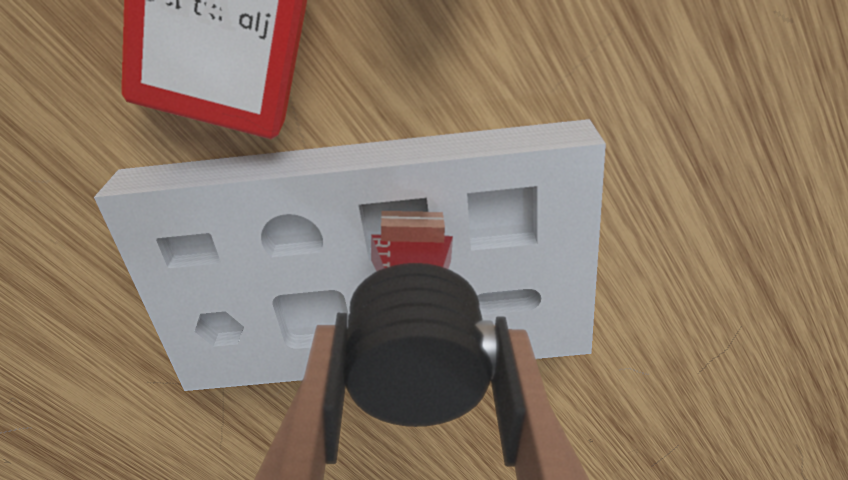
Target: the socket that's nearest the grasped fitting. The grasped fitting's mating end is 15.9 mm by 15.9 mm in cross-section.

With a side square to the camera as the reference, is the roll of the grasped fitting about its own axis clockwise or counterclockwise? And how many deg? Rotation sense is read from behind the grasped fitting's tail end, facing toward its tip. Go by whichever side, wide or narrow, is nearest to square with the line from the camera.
5 degrees clockwise
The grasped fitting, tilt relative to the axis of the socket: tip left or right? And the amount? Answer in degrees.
1 degree left
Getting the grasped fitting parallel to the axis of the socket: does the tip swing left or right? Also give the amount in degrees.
1 degree right
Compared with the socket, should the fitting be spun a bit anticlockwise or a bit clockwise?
anticlockwise
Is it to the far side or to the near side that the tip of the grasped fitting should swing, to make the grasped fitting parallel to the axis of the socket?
near side
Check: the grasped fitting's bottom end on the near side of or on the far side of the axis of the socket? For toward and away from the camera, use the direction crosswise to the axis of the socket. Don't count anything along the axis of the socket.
far side
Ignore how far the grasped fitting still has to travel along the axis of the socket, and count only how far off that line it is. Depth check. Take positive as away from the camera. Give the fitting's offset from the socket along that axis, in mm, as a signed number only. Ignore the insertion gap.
+0.7
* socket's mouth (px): (396, 230)
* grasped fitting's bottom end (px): (411, 236)
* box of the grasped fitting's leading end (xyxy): [382, 210, 441, 261]
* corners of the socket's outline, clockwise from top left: (358, 204), (426, 197), (433, 254), (368, 260)
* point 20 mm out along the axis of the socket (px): (395, 274)
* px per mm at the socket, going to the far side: 3.1
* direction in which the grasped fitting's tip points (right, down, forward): [-0.04, -0.50, 0.87]
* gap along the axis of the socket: 2.1 mm
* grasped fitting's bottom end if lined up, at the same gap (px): (396, 234)
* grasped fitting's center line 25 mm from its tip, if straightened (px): (411, 294)
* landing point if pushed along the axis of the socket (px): (411, 232)
